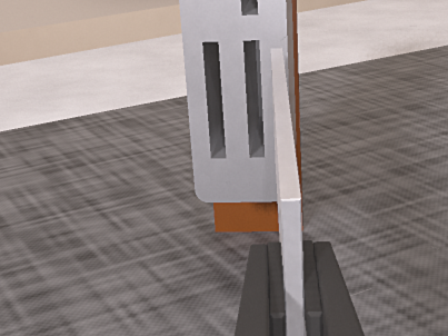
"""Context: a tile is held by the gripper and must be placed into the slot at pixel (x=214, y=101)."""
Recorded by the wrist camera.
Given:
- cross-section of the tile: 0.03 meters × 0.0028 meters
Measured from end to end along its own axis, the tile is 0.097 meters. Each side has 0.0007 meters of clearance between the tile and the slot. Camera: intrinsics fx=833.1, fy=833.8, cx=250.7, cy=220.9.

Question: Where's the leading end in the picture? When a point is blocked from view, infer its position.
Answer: [278, 108]

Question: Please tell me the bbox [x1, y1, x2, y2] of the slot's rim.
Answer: [202, 41, 226, 158]

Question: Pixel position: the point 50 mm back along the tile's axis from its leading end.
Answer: [284, 179]

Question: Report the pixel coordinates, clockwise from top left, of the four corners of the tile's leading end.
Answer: [270, 48], [282, 47], [286, 164], [275, 165]

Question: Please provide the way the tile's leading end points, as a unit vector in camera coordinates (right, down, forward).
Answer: [0.01, -0.40, 0.92]

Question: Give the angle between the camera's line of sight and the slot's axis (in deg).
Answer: 17°

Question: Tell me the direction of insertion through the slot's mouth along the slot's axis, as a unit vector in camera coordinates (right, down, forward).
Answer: [0.08, -0.40, 0.91]

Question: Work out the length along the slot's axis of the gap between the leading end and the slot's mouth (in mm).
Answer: 9 mm

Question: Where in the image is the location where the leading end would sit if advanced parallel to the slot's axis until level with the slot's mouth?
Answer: [280, 98]

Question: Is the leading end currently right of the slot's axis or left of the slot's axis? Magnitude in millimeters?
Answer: Right, 16 mm

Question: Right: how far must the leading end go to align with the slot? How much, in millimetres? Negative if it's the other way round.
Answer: -16

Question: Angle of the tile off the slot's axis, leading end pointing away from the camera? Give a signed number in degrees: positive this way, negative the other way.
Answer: 1

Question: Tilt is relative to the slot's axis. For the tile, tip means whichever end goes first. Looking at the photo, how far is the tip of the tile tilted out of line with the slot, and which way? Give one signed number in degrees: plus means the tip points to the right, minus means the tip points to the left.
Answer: -4°

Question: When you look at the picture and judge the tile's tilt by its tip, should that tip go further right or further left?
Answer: The tip should go further right.

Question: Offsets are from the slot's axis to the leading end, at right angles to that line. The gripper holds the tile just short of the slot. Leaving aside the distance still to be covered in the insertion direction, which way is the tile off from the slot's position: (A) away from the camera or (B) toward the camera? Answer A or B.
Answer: B

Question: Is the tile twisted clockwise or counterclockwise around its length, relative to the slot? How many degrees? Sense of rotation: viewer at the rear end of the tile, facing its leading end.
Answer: 0°

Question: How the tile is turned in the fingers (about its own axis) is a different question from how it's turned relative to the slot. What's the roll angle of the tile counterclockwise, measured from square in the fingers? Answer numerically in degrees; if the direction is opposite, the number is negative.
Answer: 0
